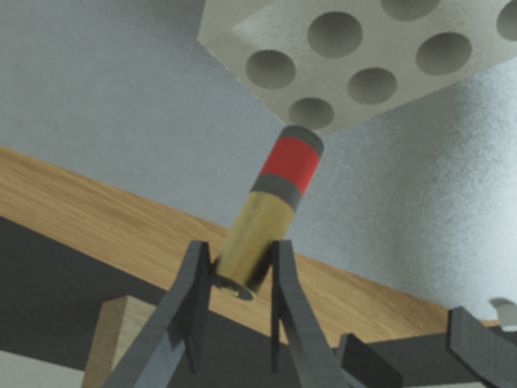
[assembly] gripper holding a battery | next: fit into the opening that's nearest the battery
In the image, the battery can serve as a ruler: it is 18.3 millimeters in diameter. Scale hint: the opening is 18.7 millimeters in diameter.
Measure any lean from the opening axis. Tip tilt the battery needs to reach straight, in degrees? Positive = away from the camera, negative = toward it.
+3°
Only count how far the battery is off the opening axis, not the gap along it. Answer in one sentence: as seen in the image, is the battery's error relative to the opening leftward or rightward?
Its error is leftward.
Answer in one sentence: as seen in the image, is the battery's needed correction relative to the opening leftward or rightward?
Its needed correction is rightward.
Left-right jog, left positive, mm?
-3 mm
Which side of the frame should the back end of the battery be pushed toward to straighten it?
Right
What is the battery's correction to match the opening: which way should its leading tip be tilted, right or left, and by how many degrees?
Left, 19 degrees
